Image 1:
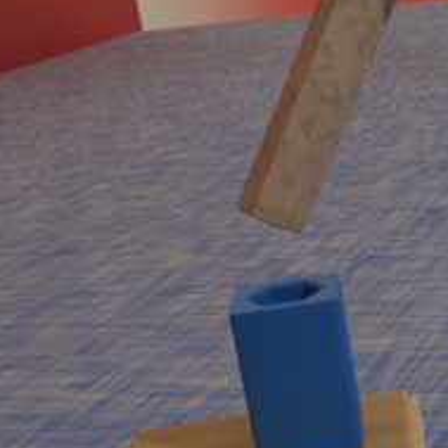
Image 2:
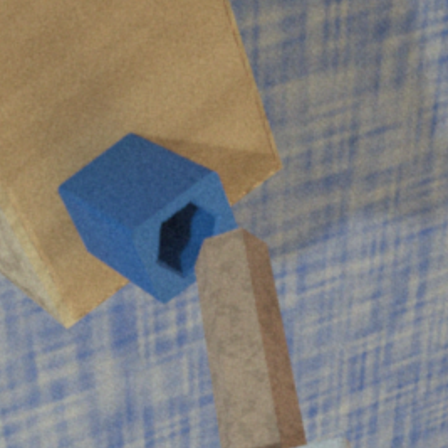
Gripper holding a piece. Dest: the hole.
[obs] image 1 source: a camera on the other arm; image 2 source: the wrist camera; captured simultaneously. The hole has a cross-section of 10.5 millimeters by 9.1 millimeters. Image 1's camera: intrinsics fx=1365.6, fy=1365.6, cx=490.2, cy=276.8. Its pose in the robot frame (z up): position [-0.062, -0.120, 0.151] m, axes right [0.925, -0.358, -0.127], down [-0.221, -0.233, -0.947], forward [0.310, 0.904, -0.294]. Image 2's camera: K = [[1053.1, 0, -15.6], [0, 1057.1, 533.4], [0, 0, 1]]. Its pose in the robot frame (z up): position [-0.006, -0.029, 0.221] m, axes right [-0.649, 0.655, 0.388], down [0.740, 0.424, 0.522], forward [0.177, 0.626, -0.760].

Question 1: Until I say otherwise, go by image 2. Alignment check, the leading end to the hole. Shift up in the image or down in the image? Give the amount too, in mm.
1.1 mm down
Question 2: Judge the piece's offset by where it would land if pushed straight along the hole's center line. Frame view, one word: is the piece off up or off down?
up
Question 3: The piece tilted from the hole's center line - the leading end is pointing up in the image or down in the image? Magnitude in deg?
32° up
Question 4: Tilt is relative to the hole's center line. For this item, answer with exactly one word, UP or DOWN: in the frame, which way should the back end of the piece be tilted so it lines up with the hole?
UP
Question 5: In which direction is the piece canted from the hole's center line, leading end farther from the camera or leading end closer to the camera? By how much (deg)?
7° farther
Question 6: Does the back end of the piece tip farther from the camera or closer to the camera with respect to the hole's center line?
Closer
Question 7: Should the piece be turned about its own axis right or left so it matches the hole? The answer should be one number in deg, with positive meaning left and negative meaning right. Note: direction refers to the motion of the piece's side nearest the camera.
0
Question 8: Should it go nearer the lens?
No
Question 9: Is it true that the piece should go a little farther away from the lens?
Yes
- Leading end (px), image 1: x=269, y=221
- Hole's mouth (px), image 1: x=285, y=292
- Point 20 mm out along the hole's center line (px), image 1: x=260, y=156
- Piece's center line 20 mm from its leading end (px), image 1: x=322, y=87
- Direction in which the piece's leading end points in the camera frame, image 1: [-0.38, 0.92, 0.05]
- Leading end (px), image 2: x=230, y=254
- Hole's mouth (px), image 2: x=188, y=239
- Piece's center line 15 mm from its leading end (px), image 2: x=244, y=337
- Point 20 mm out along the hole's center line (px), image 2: x=270, y=287
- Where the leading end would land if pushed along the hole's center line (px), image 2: x=186, y=229
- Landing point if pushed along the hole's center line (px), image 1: x=282, y=296
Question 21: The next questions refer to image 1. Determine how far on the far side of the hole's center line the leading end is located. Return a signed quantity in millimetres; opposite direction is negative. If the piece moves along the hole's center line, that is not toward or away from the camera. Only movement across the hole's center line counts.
-1.6
